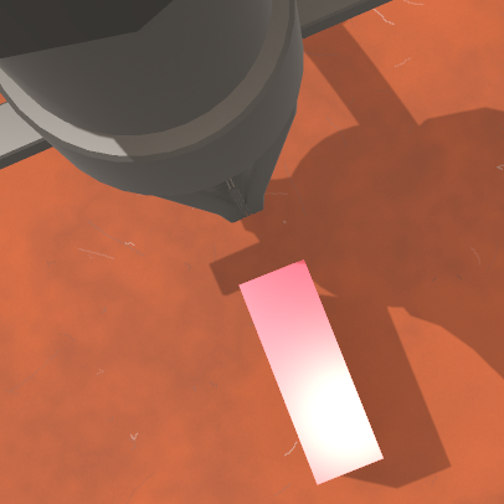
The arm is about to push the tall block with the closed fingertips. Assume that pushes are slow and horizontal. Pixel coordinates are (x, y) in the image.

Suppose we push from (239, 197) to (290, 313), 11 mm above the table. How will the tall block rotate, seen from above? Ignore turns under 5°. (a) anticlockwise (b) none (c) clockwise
b

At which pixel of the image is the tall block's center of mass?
(316, 377)

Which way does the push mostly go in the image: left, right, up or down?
down
